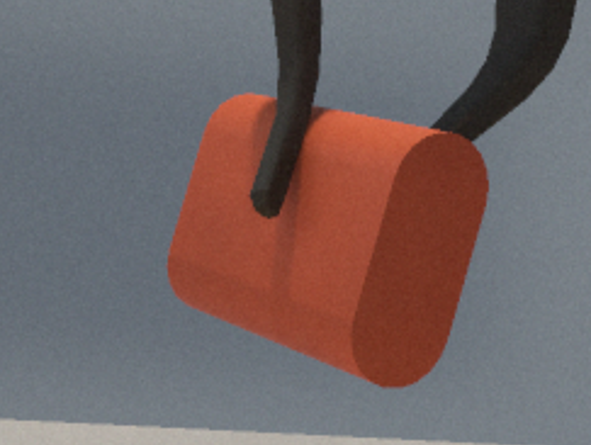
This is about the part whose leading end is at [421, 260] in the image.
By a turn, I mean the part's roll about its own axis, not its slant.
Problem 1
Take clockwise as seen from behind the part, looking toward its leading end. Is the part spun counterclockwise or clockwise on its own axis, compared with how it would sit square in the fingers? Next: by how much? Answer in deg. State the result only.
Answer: 17.9° clockwise
